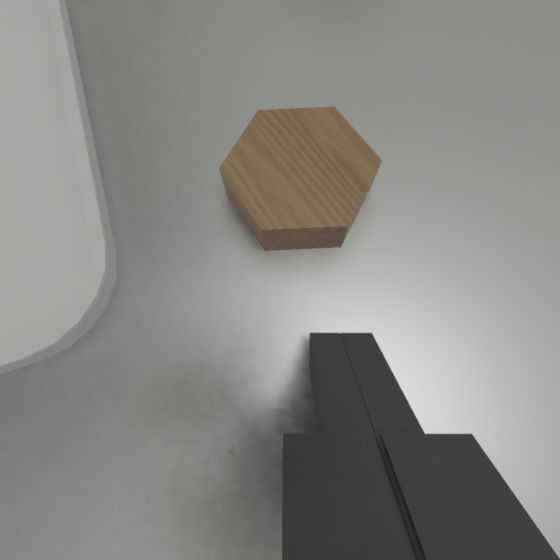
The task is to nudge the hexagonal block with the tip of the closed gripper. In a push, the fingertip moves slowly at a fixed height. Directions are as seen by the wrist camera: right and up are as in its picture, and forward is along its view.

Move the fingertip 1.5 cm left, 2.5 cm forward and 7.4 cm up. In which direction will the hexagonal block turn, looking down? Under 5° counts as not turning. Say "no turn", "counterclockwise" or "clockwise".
no turn

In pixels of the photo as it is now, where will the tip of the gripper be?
(301, 192)

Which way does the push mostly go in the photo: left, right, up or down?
up

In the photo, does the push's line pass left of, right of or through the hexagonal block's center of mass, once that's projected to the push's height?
Through it

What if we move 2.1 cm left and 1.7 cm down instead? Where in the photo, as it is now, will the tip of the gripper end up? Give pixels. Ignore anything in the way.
(291, 388)

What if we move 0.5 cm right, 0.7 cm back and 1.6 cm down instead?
(353, 390)
